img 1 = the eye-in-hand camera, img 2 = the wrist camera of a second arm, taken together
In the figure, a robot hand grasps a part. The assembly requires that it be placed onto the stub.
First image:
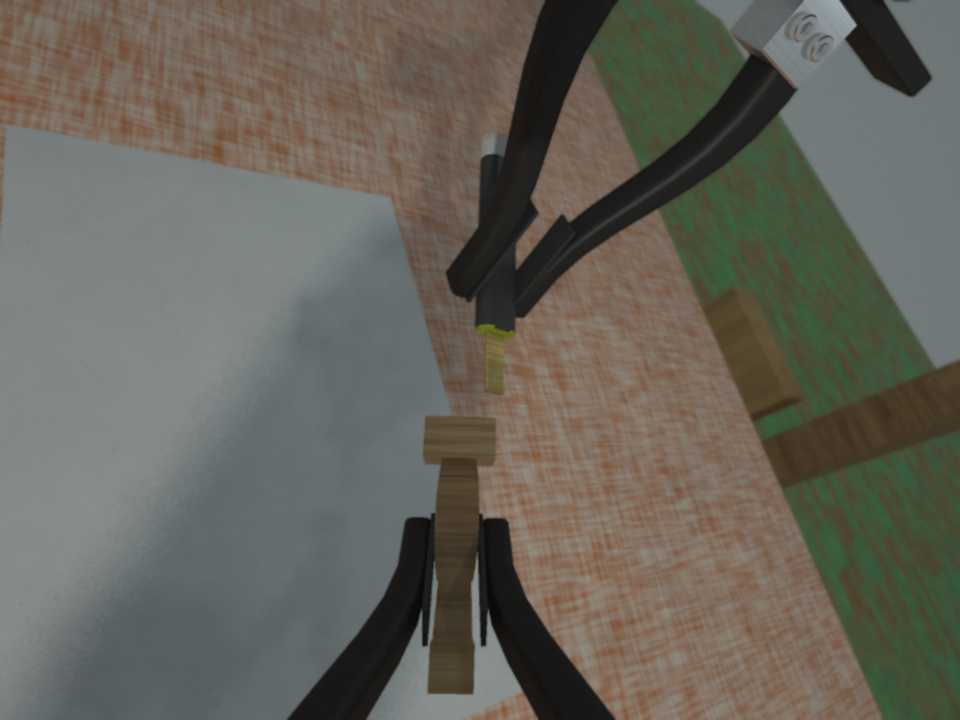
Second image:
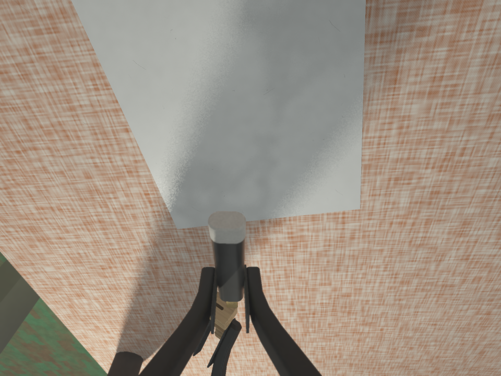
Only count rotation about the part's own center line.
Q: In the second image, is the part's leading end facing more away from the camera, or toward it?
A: toward
